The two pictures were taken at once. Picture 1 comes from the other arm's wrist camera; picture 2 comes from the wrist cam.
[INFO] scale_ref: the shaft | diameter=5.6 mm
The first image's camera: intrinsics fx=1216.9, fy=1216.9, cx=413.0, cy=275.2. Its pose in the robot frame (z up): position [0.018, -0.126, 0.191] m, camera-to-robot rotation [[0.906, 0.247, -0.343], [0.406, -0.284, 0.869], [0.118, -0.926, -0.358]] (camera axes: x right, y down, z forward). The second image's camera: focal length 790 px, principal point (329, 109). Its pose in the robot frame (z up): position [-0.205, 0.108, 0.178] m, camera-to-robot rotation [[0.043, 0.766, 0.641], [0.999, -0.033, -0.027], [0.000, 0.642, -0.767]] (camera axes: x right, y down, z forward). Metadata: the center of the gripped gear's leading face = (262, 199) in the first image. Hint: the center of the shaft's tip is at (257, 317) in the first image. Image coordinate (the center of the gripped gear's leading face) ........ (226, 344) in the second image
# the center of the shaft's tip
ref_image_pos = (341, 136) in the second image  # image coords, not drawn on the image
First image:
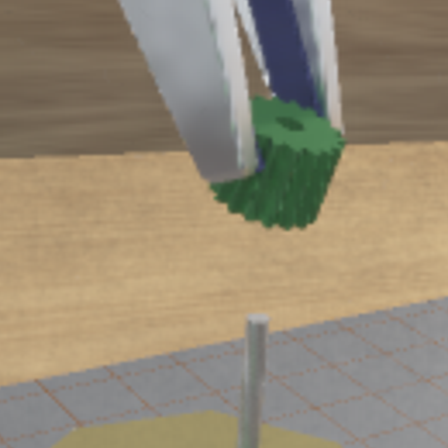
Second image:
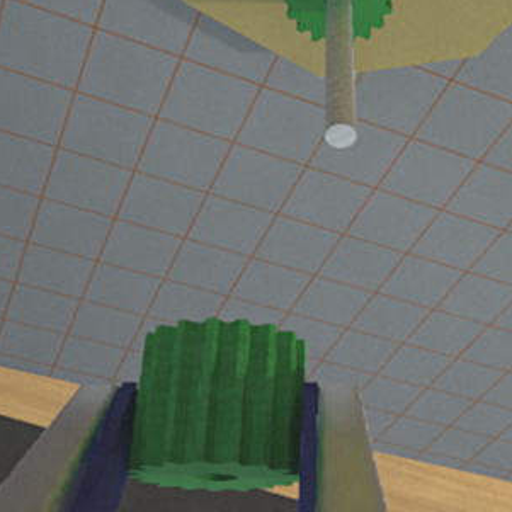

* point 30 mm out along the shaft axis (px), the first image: (267, 197)
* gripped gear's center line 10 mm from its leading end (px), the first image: (277, 158)
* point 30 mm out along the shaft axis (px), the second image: (343, 272)
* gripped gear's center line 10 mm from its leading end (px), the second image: (220, 414)
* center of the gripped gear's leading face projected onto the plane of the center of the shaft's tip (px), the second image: (245, 175)
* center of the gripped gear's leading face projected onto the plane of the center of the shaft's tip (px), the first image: (250, 353)

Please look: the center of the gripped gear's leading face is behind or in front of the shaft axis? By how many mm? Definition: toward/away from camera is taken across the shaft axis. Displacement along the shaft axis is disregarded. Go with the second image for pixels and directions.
behind, 11 mm

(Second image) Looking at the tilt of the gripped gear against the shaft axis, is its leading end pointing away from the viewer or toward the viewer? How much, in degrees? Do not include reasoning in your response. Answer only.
toward, 16°

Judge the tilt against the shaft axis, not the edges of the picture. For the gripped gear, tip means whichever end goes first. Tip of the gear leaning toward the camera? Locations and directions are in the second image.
Yes

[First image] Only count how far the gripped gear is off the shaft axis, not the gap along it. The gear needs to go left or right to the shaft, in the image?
Right
